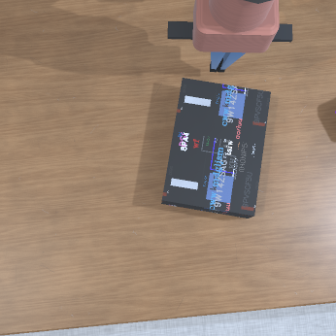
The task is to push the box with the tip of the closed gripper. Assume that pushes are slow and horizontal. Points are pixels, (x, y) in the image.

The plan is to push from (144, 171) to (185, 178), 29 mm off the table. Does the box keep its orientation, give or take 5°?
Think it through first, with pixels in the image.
In the image, it goes mostly right.
The center of mass is at (215, 148).
The push's line passes below the center of mass.
Pushing right, below the center of mass, turns it counterclockwise.
Answer: No.
